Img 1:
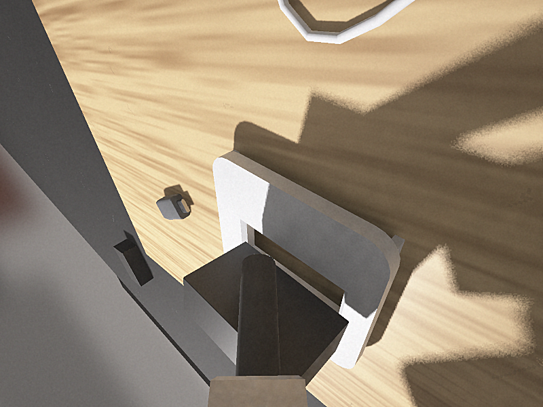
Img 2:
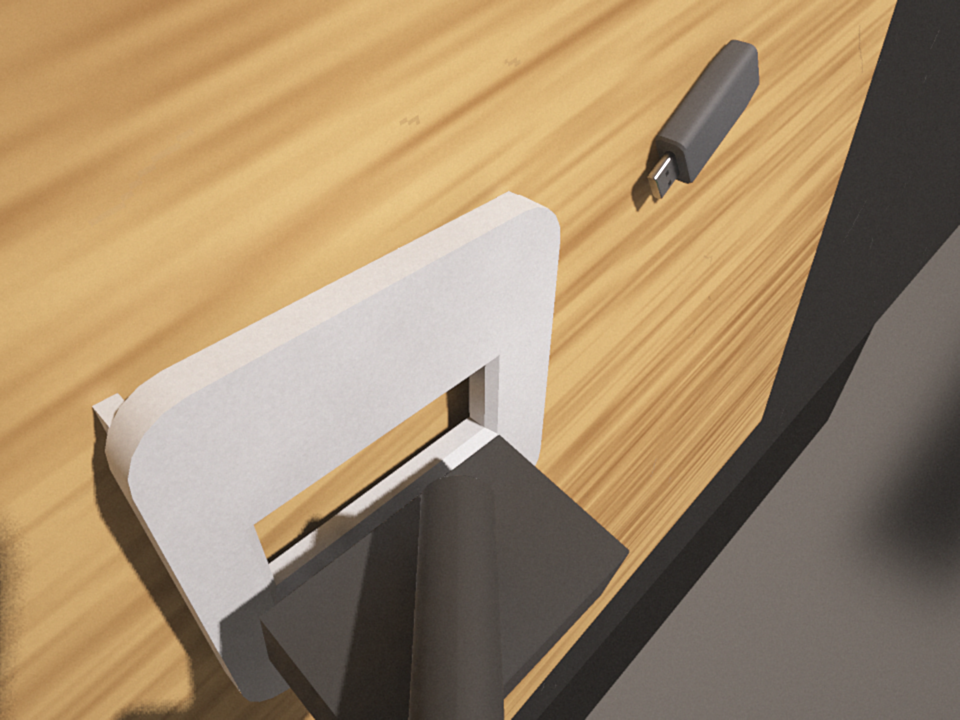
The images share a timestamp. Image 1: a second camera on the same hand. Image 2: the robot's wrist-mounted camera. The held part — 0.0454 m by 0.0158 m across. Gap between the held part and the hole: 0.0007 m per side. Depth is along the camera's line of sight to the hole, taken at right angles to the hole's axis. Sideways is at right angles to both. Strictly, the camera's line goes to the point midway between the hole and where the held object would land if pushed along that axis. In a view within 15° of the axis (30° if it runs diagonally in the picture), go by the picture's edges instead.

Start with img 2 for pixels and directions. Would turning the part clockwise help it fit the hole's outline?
No.
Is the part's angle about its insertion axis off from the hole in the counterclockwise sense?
No.
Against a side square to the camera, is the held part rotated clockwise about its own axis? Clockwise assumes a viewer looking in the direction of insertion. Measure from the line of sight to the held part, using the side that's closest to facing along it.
Yes
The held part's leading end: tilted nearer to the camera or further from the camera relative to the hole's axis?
Nearer
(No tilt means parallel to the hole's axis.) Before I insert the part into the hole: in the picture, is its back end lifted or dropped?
Dropped
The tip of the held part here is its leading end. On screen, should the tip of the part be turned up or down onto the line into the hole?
down
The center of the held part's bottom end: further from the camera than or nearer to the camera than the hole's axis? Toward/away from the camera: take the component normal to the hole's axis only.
Nearer
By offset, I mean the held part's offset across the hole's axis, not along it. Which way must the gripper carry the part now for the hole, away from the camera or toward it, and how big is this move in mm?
Away from the camera, 1.2 mm.
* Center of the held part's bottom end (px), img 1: (288, 292)
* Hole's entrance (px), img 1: (286, 269)
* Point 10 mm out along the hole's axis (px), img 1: (268, 285)
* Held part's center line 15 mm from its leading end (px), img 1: (258, 316)
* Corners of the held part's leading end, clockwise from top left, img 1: (246, 241), (349, 321), (336, 350), (242, 270)
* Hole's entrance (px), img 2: (393, 473)
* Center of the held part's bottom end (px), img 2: (390, 539)
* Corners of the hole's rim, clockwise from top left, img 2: (259, 529), (492, 367), (491, 432), (282, 592)
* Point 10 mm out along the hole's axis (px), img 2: (434, 509)
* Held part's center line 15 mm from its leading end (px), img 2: (457, 610)
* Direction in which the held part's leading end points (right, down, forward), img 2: [-0.70, -0.59, 0.39]
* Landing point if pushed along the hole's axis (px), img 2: (357, 507)
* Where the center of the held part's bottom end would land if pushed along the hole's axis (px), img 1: (302, 278)
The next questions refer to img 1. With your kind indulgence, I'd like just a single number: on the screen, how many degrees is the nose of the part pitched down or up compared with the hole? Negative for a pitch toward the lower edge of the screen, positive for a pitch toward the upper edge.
-4°
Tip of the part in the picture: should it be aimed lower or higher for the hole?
higher
